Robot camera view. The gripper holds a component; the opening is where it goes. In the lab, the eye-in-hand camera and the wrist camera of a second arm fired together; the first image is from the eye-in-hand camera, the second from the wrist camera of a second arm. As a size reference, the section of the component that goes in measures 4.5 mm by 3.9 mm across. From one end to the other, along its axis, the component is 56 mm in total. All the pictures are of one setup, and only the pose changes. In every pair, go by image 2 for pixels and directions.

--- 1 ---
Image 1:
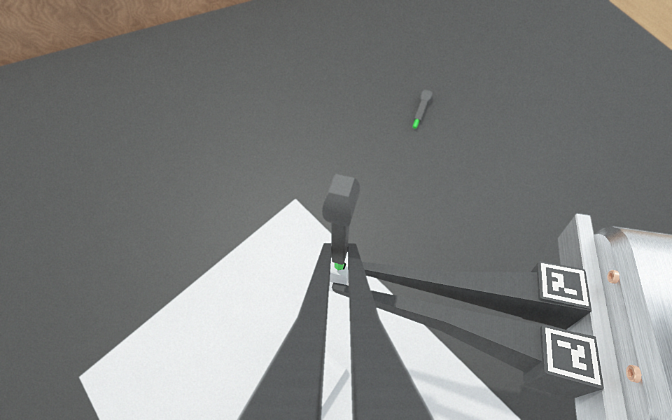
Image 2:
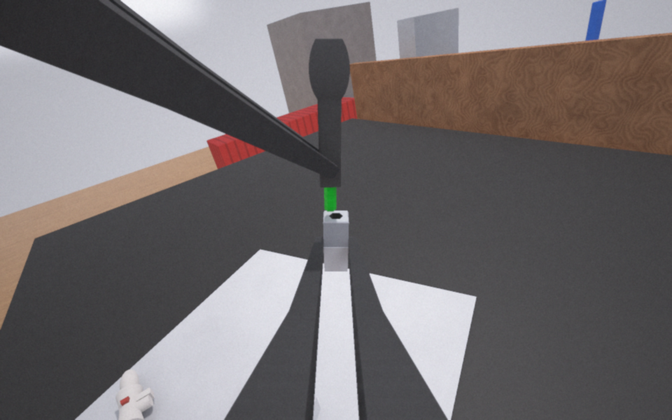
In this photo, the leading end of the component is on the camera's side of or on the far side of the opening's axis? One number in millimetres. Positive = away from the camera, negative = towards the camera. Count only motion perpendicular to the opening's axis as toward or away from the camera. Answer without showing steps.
0.0
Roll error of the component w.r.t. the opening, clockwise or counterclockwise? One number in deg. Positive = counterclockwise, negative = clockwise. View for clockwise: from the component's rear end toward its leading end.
2.4
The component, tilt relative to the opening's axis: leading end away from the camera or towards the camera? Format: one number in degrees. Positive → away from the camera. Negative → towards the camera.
0.0
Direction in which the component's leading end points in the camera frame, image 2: [0.00, 0.87, 0.49]

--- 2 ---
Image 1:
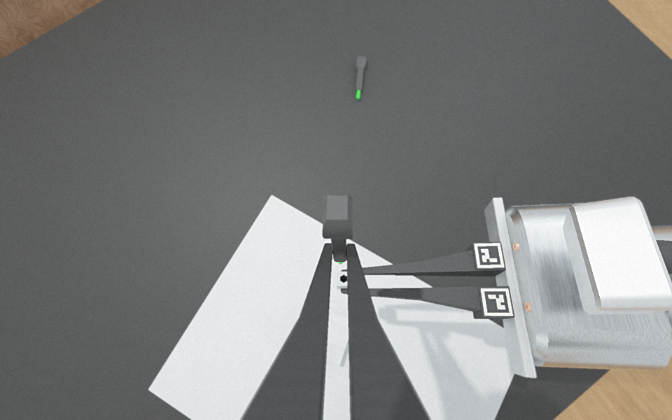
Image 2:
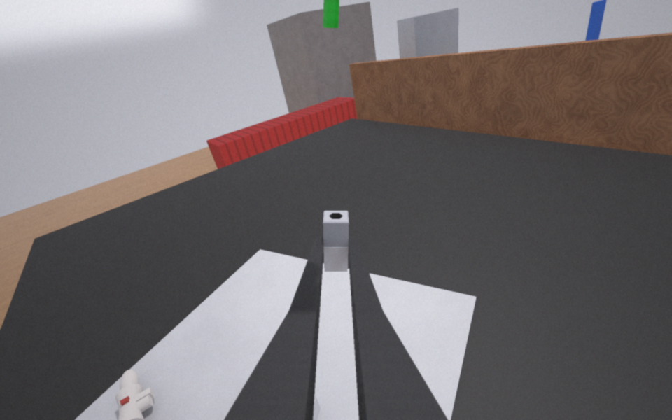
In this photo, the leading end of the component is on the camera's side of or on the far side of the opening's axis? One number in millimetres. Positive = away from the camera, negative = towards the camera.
2.5
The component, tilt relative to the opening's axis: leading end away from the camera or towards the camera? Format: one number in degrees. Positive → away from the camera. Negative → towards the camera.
-1.4
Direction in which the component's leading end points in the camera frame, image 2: [-0.05, 0.88, 0.47]

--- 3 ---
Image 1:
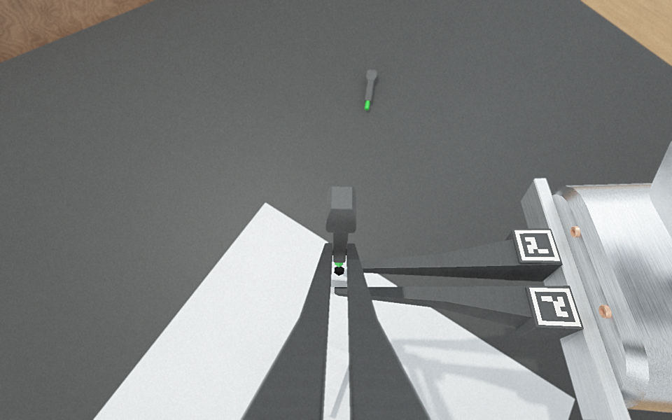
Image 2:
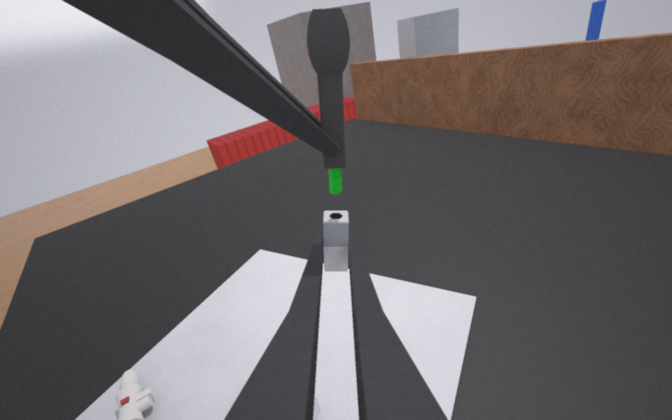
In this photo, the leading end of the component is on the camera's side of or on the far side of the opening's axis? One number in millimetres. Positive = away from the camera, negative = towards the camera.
0.2
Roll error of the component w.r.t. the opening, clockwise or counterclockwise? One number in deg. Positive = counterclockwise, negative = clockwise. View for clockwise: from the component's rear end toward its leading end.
3.1
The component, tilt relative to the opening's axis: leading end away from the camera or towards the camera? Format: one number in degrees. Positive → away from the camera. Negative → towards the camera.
0.5
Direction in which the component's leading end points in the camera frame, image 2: [0.05, 0.87, 0.50]
